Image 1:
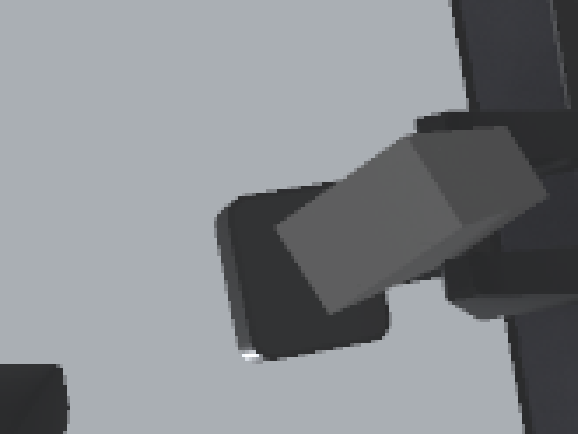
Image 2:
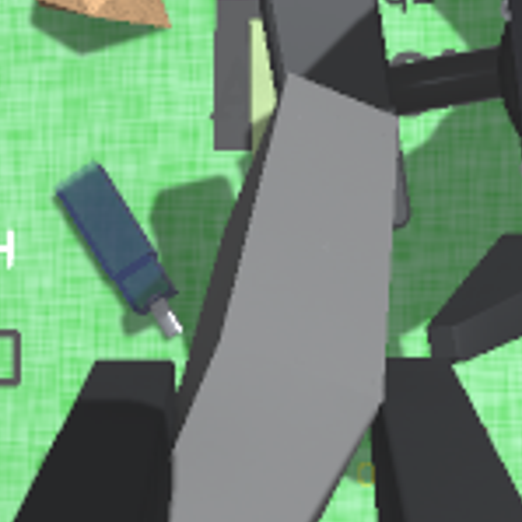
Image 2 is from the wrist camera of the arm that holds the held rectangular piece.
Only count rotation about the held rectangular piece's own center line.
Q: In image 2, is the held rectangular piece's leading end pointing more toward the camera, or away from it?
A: away
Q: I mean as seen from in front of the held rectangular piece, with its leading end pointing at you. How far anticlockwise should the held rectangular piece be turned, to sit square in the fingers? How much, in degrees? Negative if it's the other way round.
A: -21
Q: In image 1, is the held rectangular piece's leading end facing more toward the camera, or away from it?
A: toward
